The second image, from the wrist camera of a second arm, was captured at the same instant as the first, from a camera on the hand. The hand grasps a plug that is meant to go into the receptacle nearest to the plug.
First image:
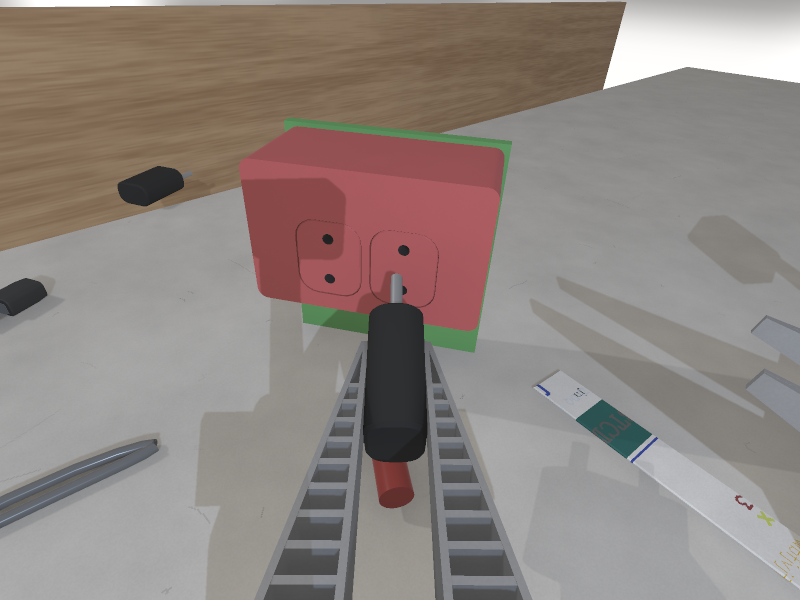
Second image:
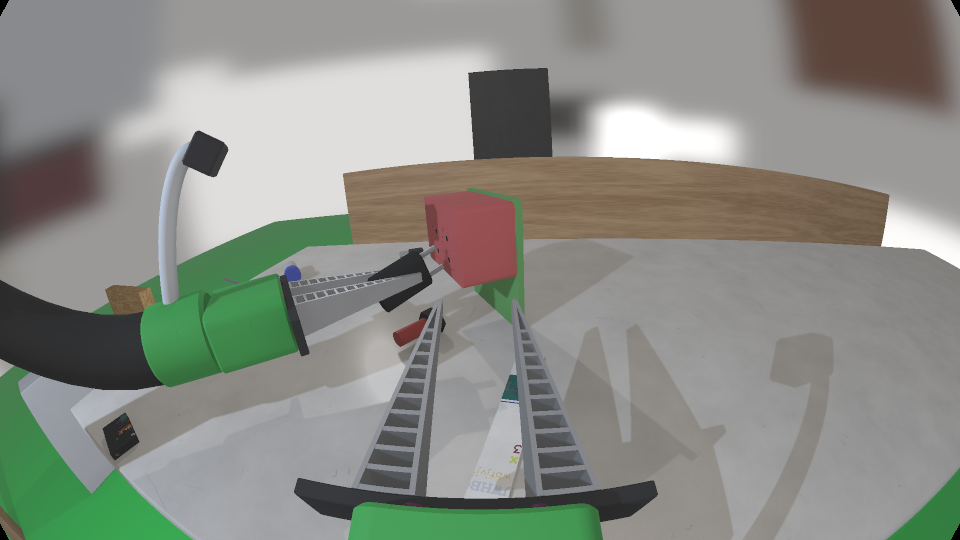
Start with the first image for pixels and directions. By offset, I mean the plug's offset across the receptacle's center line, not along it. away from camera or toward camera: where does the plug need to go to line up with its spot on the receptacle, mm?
toward camera, 5 mm
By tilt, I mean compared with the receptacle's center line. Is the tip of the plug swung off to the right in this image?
No.
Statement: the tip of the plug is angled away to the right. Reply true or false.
false
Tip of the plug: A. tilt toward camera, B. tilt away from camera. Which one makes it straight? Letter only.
B
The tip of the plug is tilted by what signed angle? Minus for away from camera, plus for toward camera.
+13°
